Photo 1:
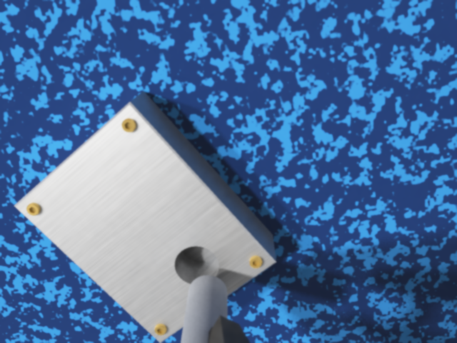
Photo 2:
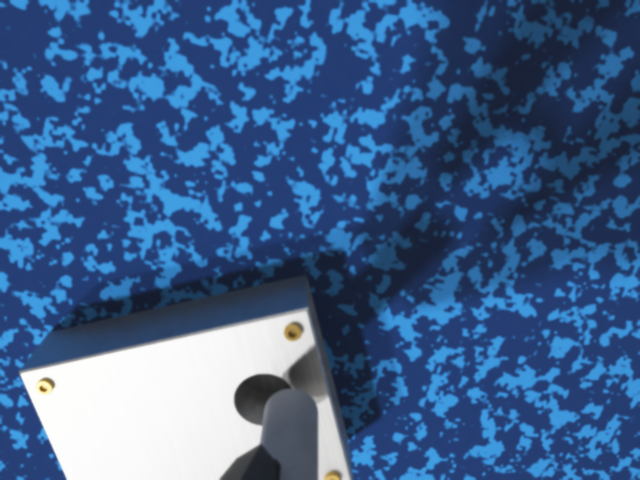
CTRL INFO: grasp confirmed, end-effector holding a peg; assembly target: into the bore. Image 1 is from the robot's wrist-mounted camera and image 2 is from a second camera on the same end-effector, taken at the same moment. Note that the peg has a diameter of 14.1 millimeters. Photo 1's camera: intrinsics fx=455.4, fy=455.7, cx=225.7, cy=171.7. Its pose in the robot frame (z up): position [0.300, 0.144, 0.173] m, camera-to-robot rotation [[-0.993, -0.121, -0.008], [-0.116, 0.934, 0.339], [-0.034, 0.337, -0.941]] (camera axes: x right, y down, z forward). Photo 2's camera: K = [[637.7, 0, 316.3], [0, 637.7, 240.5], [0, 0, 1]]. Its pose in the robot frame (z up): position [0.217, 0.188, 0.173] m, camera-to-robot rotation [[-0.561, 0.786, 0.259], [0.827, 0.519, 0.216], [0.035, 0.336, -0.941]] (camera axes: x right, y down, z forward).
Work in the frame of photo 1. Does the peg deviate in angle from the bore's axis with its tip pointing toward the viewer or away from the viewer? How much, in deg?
Away, 4 degrees

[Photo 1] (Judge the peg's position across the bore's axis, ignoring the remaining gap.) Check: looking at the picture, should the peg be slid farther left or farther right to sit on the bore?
Farther left

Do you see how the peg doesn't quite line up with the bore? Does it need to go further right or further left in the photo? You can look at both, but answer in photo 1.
It needs to go further left.

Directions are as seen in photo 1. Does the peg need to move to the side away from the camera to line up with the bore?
No

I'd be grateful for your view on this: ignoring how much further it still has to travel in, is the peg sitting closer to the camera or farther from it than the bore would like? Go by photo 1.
farther

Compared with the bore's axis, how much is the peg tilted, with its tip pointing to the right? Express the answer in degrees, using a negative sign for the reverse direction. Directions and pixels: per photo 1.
-1
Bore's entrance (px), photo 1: [196, 265]
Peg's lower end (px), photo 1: [207, 292]
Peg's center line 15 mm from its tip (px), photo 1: [206, 316]
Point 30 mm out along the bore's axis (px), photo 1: [187, 316]
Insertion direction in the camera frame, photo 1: [0.03, -0.34, 0.94]
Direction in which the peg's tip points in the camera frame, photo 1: [0.00, -0.28, 0.96]
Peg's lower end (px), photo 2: [291, 412]
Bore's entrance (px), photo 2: [264, 400]
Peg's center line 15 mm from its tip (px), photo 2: [288, 446]
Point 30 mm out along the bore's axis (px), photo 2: [258, 474]
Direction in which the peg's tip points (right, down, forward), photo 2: [0.00, -0.28, 0.96]
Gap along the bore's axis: 8.4 mm
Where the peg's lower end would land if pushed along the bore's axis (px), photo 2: [291, 394]
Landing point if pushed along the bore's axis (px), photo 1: [209, 279]

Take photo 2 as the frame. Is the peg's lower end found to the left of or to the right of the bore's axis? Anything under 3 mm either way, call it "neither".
Right
